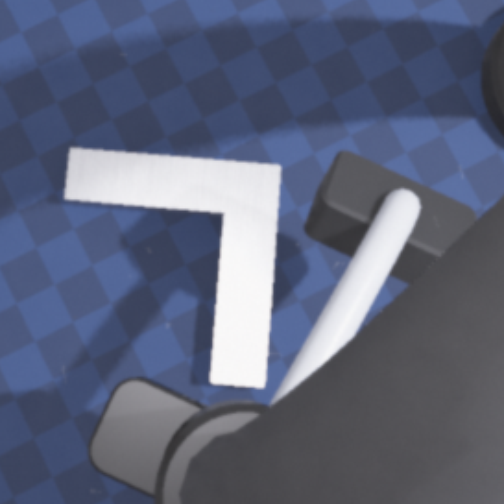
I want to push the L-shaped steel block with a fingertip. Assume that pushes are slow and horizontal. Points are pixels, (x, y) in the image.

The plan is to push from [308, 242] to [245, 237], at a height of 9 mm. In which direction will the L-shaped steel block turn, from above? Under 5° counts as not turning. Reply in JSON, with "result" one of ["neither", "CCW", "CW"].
{"result": "neither"}
